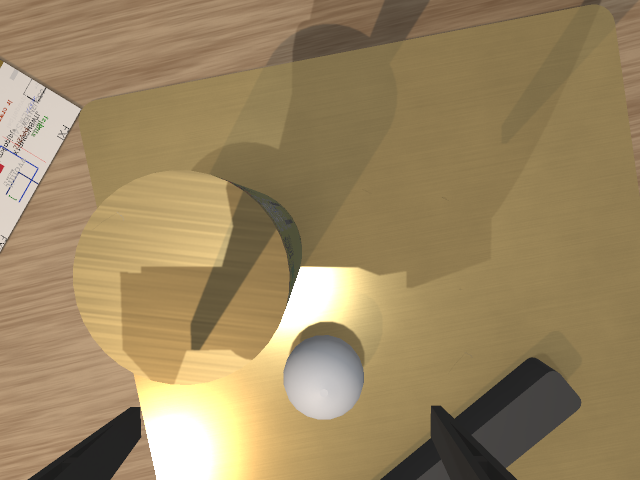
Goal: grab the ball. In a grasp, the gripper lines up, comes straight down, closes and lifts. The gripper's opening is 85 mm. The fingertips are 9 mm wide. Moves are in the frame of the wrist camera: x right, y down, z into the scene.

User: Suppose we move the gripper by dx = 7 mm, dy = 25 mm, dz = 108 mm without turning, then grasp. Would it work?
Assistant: Yes.

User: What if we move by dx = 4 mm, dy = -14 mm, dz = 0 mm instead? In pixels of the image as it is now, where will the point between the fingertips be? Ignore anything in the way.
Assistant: [300, 375]

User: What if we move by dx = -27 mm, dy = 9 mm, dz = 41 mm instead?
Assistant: [225, 399]
